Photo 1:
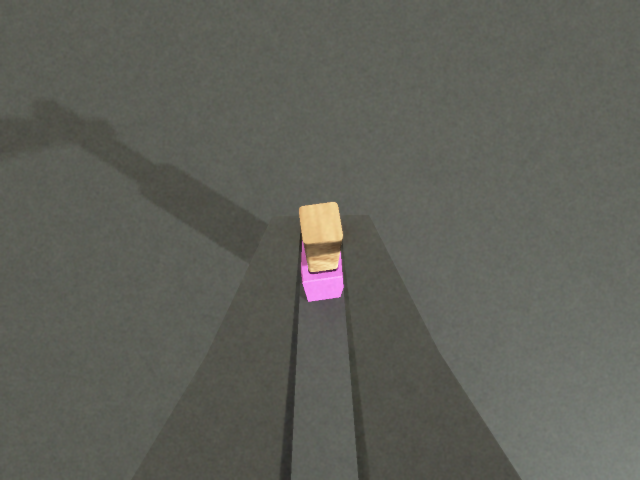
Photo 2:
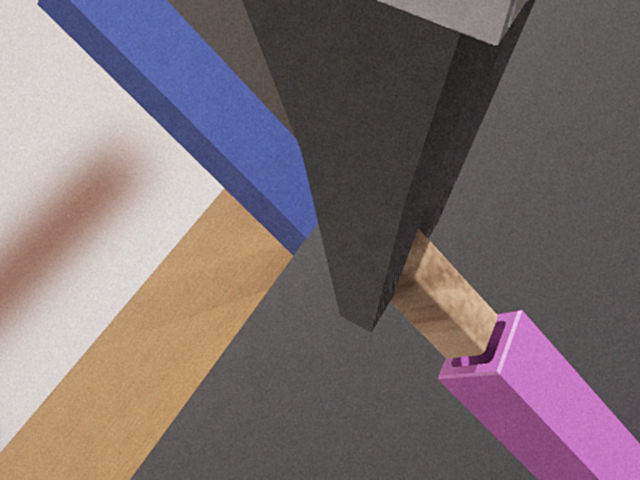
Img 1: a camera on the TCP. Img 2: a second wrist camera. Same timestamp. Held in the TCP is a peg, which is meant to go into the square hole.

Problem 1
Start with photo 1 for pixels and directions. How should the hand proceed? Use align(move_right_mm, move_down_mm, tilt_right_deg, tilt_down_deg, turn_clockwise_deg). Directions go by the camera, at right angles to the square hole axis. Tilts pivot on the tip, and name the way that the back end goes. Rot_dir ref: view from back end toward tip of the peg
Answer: align(0.0, 0.0, 0, 0, 0)

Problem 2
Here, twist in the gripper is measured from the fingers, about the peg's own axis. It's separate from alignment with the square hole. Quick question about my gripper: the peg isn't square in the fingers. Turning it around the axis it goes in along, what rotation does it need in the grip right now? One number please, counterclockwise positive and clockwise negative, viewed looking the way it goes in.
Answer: -7°

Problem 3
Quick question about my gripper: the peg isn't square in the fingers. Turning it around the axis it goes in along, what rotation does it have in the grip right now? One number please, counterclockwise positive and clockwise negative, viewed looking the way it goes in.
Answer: 7°
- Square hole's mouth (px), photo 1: [321, 257]
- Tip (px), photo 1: [321, 256]
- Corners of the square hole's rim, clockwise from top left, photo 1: [304, 245], [334, 241], [338, 270], [308, 274]
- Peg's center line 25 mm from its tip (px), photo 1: [320, 229]
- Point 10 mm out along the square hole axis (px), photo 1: [321, 249]
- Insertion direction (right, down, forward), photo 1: [0.01, 0.30, 0.95]
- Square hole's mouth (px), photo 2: [478, 343]
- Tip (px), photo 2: [470, 336]
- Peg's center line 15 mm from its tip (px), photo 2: [414, 276]
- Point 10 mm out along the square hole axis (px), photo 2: [441, 305]
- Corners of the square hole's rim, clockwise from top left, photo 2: [466, 326], [506, 320], [491, 362], [449, 366]
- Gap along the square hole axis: 2 mm
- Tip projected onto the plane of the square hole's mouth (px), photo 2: [478, 343]
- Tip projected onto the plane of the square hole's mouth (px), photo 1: [321, 257]
